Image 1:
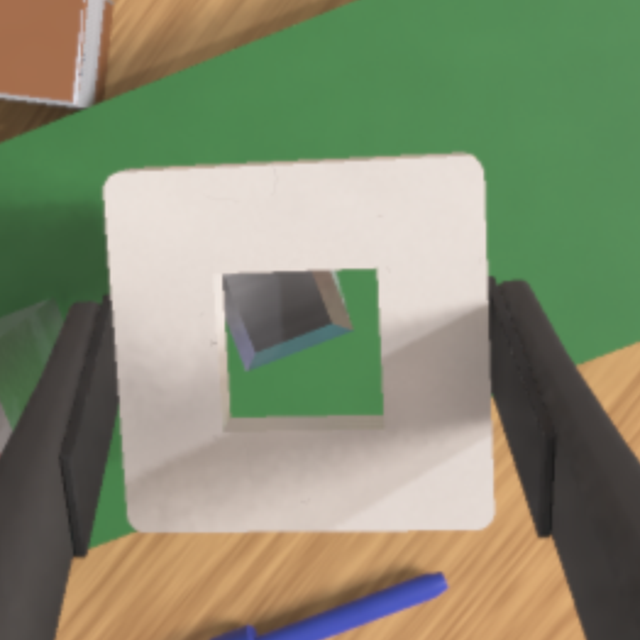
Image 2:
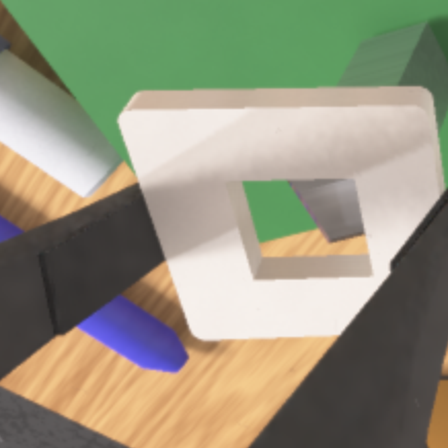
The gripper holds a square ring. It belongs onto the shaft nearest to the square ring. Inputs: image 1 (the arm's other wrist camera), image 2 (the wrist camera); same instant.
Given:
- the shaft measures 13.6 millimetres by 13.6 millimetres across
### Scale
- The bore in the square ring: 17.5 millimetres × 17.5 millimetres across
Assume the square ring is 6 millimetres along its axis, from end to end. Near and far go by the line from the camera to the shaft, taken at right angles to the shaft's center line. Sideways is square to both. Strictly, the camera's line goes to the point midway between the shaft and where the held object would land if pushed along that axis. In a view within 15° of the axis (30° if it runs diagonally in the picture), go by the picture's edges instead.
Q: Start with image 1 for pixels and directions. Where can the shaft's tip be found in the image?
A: [278, 300]

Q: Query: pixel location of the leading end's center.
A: [303, 340]

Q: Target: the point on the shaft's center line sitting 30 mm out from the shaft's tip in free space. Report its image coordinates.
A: [275, 349]

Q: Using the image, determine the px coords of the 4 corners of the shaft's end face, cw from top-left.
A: [224, 277], [302, 247], [332, 323], [255, 353]

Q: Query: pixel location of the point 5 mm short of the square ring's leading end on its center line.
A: [299, 350]

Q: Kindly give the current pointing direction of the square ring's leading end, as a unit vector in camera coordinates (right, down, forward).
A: [0.12, -0.14, 0.98]

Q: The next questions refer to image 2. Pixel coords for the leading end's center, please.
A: [310, 208]

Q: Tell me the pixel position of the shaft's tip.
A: [342, 209]

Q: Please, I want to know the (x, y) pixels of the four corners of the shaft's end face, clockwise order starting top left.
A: [299, 192], [355, 177], [384, 225], [330, 239]

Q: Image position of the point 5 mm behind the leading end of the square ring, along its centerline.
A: [303, 228]

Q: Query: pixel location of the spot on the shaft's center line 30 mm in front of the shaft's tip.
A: [279, 343]

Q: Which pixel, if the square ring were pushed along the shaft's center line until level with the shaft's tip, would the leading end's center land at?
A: [320, 188]

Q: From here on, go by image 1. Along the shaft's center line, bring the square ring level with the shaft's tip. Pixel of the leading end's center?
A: [302, 332]

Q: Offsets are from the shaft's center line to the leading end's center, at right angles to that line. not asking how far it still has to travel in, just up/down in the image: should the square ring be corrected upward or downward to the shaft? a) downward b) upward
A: b

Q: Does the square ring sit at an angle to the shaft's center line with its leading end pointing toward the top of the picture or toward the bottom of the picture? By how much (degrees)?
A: 2° up

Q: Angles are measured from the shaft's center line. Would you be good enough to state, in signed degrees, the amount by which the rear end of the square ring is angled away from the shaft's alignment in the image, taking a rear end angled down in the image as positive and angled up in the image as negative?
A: +2°

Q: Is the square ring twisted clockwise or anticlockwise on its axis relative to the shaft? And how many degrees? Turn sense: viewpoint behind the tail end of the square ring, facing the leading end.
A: 19° clockwise

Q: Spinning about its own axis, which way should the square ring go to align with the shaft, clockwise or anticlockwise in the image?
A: It should go anticlockwise.

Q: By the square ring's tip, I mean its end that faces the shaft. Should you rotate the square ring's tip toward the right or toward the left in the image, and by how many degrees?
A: Toward the left, 6°

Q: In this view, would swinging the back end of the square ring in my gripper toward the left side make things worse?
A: Yes

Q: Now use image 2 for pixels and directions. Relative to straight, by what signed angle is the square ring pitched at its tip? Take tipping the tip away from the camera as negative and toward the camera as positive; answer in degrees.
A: -4°

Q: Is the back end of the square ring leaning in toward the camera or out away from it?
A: toward
